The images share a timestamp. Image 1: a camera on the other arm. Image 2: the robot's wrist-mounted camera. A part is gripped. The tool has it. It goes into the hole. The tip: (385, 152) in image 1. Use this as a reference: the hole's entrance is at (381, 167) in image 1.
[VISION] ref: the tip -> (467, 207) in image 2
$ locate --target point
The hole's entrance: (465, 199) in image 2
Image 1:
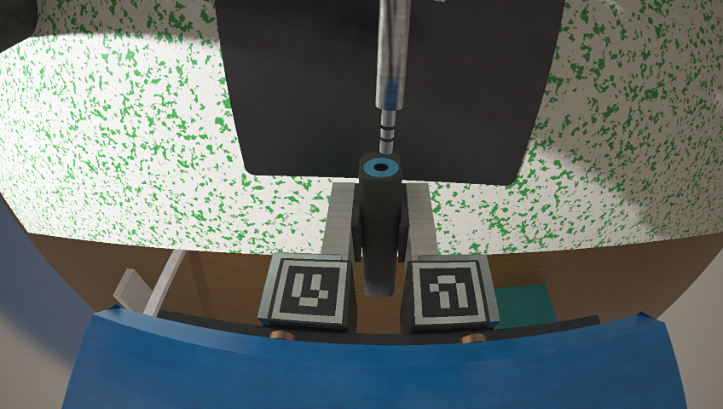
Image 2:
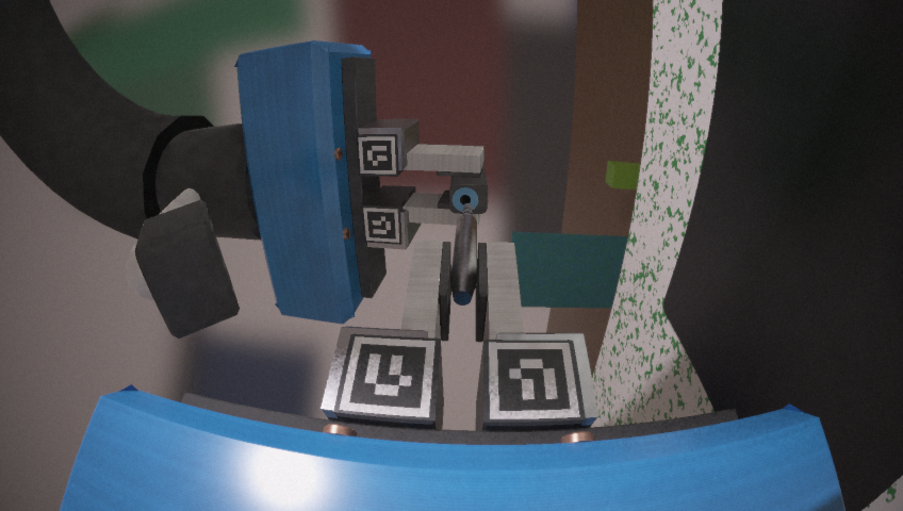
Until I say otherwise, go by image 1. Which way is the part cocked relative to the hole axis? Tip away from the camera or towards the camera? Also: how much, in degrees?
1 degree away
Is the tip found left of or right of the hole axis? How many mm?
1.3 mm right
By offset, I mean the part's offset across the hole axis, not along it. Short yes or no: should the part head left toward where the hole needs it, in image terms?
Yes
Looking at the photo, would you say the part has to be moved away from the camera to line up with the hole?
No
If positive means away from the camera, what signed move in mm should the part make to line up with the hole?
-1.0 mm
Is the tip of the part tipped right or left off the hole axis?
left
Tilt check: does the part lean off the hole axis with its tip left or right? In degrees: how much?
3 degrees left
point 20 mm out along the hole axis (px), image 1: (380, 99)
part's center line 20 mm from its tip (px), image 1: (390, 82)
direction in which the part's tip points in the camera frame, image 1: [-0.02, 0.75, 0.66]
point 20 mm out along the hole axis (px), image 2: (464, 219)
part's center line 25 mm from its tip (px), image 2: (465, 239)
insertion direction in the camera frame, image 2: [0.04, -0.46, 0.89]
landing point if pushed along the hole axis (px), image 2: (467, 203)
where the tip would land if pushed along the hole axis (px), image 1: (385, 165)
